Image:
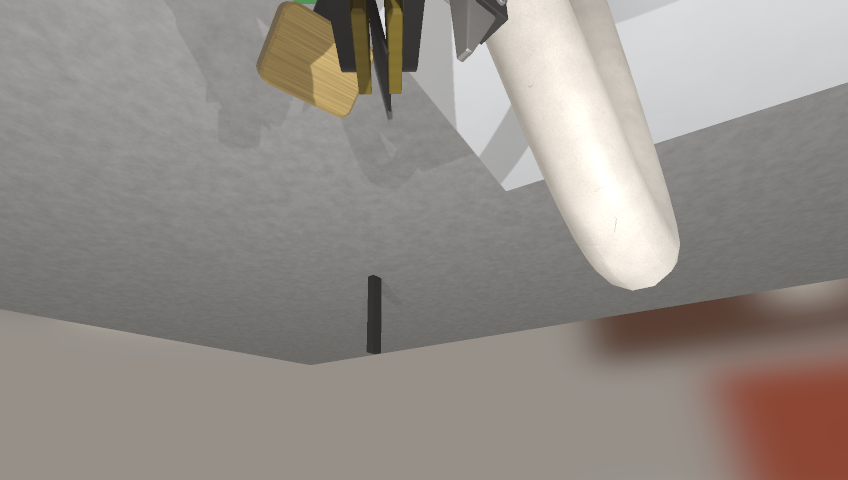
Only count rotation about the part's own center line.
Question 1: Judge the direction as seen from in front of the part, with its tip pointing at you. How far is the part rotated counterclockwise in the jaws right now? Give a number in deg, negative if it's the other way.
-11.9
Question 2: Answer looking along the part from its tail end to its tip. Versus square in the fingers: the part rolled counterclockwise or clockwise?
counterclockwise
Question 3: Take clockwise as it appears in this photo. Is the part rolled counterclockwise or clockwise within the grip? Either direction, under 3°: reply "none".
counterclockwise
